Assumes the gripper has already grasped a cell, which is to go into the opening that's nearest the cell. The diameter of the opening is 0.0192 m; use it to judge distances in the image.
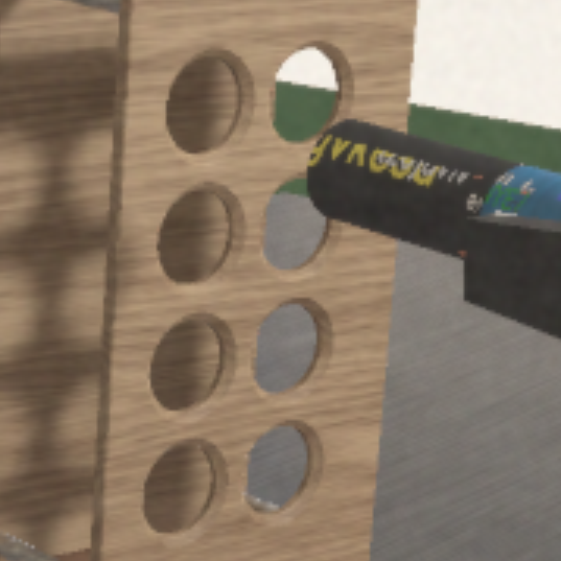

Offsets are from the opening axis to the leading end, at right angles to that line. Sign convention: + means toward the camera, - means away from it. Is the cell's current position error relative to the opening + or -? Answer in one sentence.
The error is +.
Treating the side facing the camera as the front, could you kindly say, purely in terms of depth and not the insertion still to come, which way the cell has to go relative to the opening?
Toward the back
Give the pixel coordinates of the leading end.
(343, 169)
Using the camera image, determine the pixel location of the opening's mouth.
(209, 107)
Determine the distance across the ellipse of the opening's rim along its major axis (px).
100 px
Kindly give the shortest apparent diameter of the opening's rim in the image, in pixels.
75 px
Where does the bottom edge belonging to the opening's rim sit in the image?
(196, 155)
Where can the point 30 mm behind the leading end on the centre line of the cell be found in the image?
(460, 203)
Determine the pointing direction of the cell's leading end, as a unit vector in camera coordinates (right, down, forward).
[-0.61, -0.27, 0.75]
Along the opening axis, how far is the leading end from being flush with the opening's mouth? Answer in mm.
42.7 mm
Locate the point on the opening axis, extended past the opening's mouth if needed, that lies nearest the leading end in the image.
(360, 149)
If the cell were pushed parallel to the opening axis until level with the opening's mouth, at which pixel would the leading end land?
(193, 125)
